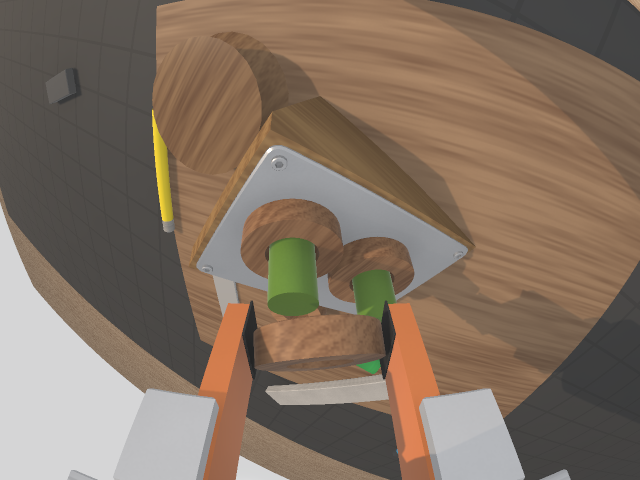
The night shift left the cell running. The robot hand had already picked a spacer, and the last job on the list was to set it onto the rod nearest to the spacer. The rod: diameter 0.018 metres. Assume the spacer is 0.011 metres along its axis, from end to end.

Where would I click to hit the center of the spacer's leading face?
[317, 331]

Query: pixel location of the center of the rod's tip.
[293, 305]

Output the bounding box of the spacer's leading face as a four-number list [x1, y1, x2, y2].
[253, 314, 380, 342]

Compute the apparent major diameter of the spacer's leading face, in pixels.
128

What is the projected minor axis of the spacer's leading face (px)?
26

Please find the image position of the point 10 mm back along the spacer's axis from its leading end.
[320, 362]

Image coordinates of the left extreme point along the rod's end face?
[267, 305]

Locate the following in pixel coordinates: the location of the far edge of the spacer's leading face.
[315, 341]

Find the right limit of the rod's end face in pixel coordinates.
[318, 303]

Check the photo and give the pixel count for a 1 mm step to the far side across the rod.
1.3

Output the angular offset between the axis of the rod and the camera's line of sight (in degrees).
62

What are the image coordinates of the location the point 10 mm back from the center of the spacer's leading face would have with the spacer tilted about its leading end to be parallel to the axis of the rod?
[319, 360]

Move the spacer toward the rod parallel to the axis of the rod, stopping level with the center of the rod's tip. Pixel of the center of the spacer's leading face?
[314, 296]

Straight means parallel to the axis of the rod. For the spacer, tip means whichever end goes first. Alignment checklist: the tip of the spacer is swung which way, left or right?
left

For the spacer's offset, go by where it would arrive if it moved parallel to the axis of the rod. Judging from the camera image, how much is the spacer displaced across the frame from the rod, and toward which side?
8 mm toward the right

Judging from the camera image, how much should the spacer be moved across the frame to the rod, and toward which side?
8 mm toward the left

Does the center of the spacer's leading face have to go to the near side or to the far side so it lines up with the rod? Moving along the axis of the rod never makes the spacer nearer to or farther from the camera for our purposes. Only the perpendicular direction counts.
Far side

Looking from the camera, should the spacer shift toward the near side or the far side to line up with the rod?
Far side

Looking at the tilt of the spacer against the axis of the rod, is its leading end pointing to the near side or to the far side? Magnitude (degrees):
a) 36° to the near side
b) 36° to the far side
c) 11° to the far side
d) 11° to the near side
d

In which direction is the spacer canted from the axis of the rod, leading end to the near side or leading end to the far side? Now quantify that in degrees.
11° to the near side

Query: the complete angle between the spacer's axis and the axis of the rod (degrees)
11
